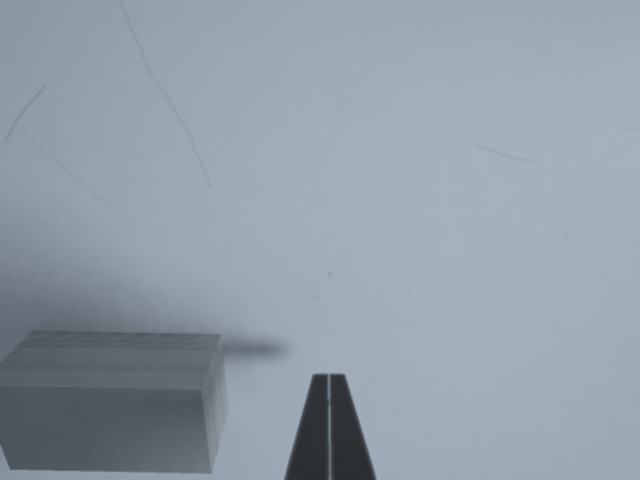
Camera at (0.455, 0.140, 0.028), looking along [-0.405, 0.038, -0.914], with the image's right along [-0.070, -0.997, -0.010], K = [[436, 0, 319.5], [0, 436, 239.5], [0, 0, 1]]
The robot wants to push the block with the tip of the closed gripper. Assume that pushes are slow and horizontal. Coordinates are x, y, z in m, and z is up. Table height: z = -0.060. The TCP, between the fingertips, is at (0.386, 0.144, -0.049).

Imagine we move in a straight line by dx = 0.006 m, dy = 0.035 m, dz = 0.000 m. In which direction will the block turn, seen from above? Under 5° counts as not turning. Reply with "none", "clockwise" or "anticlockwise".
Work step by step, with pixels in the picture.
The push goes from (328, 380) to (171, 368).
In the picture, it goes mostly left.
The center of mass is at (119, 399). Projected to the push's height, it's at (116, 403).
The push's line passes above the center of mass.
Pushing left, above the center of mass, turns it counterclockwise.
Answer: anticlockwise

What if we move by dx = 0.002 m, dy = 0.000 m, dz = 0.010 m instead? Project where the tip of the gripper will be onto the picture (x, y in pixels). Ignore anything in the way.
(328, 406)

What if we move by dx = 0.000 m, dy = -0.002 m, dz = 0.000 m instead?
(338, 380)
